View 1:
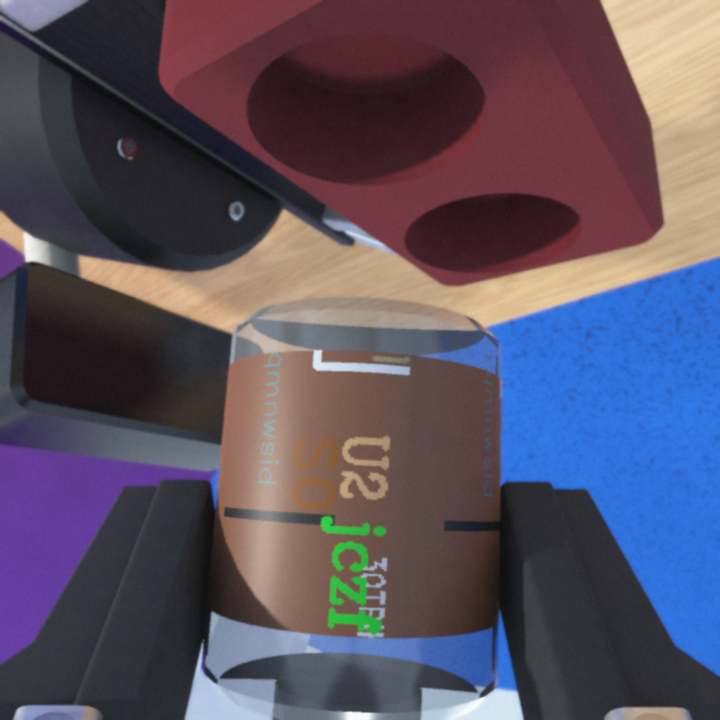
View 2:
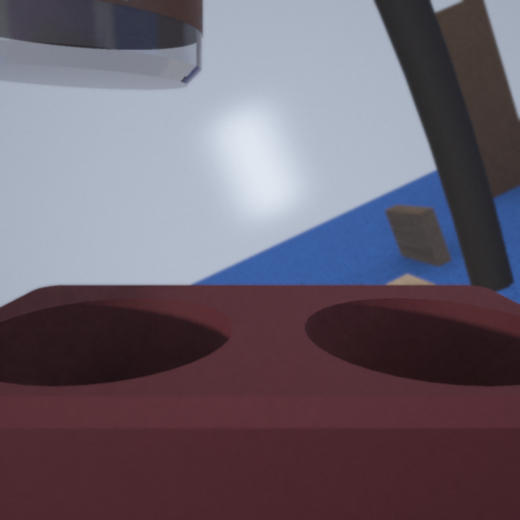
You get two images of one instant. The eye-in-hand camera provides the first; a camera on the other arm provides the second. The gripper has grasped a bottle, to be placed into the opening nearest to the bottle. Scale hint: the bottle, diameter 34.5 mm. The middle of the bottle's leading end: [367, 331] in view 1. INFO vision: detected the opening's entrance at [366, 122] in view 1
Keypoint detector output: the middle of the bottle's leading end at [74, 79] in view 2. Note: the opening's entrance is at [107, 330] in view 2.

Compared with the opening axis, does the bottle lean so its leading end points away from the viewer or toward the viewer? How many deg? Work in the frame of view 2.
away, 5°

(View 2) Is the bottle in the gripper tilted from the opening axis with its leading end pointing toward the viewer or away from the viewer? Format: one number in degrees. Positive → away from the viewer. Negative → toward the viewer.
+5

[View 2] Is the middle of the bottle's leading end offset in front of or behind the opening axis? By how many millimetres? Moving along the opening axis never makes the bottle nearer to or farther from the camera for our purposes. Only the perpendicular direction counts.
behind, 3.5 mm

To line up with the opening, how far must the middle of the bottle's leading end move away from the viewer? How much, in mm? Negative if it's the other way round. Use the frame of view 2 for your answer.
-3.5

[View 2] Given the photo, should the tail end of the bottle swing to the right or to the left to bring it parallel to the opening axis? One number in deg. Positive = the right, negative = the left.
0

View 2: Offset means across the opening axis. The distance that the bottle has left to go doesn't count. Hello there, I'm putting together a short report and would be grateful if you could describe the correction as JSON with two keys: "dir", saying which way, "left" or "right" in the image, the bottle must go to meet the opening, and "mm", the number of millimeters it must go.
{"dir": "right", "mm": 2.3}
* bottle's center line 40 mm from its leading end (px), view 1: [350, 658]
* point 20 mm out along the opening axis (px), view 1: [366, 242]
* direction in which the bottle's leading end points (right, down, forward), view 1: [0.05, -0.98, 0.20]
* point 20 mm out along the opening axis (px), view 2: [99, 190]
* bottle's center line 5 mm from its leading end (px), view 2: [72, 39]
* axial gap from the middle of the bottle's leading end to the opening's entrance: 34.8 mm
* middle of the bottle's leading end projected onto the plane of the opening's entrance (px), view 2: [91, 325]
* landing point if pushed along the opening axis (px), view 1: [368, 104]

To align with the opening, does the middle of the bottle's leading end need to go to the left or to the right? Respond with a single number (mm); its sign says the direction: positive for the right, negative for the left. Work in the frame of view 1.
-0.2

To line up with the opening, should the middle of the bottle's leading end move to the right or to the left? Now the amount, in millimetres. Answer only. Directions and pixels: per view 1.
left, 0.2 mm

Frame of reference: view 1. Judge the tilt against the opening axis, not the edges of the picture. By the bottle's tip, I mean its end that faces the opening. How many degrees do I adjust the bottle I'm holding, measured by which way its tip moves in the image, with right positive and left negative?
-3°

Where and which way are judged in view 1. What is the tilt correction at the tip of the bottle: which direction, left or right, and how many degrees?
Left, 3°
